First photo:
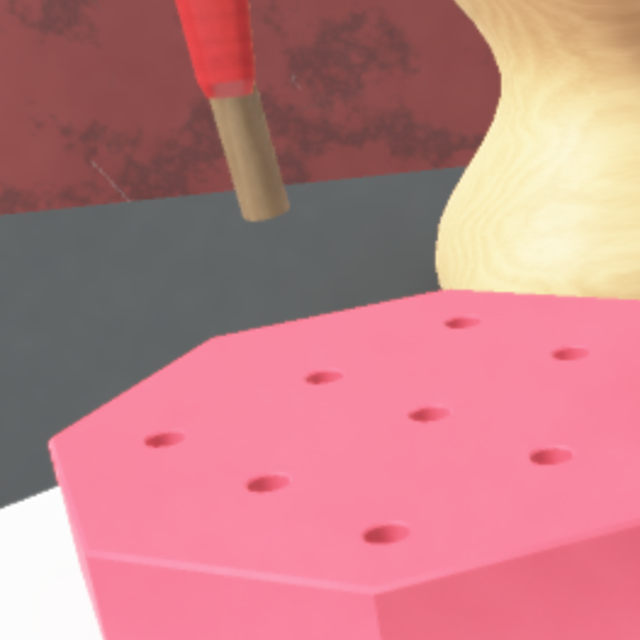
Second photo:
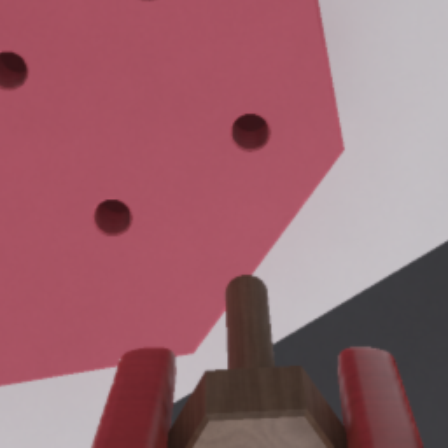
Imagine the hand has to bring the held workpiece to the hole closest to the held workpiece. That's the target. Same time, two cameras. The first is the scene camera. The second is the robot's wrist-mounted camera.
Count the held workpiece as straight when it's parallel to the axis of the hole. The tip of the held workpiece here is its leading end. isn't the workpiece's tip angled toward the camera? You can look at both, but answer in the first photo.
no
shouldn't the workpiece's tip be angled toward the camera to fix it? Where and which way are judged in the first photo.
yes
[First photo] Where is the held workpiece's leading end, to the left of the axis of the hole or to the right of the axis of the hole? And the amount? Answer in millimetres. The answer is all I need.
left, 7.8 mm
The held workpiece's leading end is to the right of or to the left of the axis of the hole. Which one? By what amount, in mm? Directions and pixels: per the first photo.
left, 7.8 mm
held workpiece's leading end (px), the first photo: (266, 212)
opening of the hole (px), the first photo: (386, 532)
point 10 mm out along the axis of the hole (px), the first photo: (375, 461)
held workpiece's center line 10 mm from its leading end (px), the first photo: (243, 128)
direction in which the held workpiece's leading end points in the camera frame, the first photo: [0.16, 0.85, 0.50]
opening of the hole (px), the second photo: (250, 131)
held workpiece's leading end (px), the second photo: (246, 293)
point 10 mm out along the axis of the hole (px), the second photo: (249, 152)
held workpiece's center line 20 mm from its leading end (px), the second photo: (252, 384)
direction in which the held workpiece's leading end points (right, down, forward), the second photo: [-0.04, -0.31, 0.95]
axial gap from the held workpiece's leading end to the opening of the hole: 43.0 mm
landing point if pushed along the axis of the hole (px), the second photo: (248, 179)
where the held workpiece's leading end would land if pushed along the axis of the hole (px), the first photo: (325, 542)
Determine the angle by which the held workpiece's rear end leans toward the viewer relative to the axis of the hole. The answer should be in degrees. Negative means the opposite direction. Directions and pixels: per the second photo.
-5
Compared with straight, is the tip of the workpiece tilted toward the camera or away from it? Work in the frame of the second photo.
The tip is tilted 5° toward the camera.
